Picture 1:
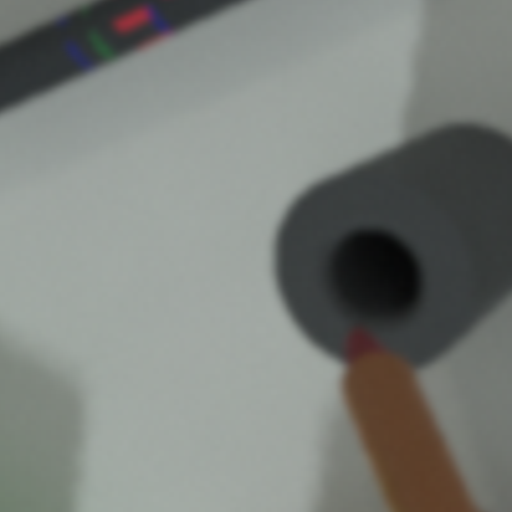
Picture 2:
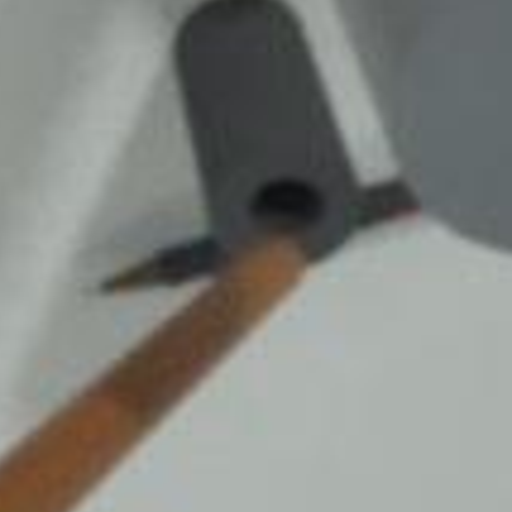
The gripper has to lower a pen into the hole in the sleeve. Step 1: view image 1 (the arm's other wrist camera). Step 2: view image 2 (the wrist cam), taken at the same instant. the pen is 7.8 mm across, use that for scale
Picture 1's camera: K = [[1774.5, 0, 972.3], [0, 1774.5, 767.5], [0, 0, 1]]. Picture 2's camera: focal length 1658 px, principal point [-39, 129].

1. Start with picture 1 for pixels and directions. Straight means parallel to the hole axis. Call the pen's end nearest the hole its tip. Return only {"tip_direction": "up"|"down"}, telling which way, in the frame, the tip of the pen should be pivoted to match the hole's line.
{"tip_direction": "down"}

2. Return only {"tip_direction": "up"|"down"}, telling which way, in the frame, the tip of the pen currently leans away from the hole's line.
{"tip_direction": "up"}

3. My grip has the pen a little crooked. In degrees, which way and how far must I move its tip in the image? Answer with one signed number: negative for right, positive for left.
-25°

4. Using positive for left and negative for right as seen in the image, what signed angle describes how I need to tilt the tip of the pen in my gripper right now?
-25°

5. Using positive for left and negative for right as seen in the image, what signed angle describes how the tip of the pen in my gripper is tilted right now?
25°

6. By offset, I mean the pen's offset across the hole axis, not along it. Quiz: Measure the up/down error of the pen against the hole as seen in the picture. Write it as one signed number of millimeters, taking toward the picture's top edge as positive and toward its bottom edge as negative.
-3 mm

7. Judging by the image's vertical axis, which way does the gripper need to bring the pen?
Up
